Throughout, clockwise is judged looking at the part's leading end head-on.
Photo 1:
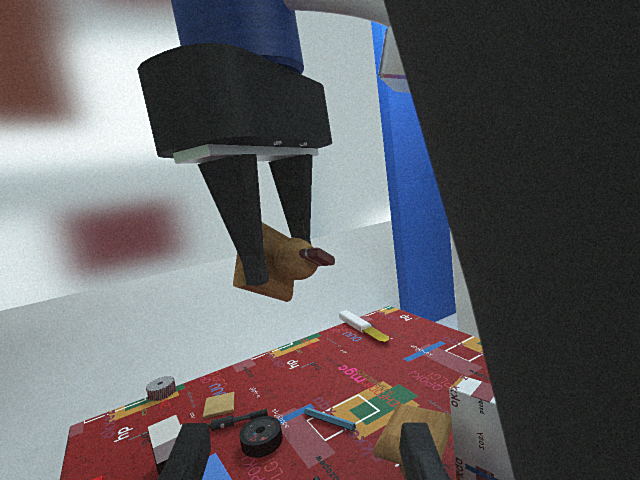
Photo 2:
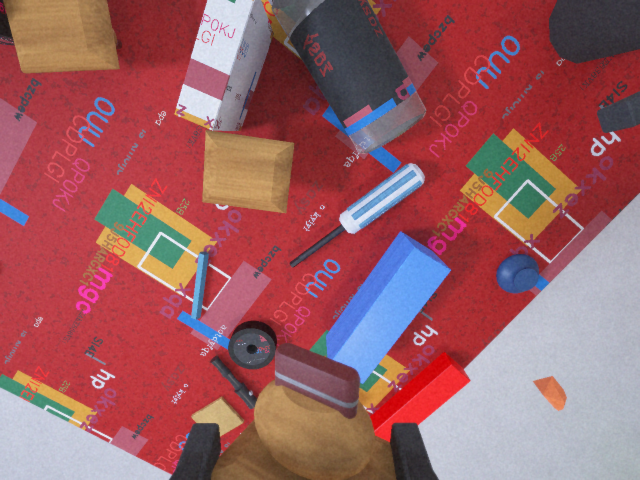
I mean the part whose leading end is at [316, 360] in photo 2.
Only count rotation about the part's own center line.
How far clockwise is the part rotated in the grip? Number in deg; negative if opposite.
30
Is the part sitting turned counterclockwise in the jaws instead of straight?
No
